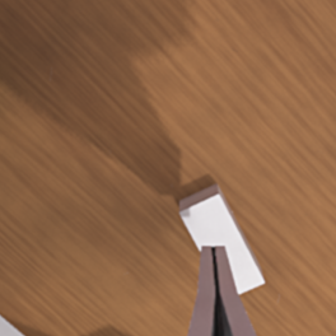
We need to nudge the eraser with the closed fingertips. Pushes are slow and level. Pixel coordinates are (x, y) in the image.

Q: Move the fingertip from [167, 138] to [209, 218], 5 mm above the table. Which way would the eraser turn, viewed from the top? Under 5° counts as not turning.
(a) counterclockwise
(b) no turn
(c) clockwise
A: b

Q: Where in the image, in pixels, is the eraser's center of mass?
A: [221, 241]

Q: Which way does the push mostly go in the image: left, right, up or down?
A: down
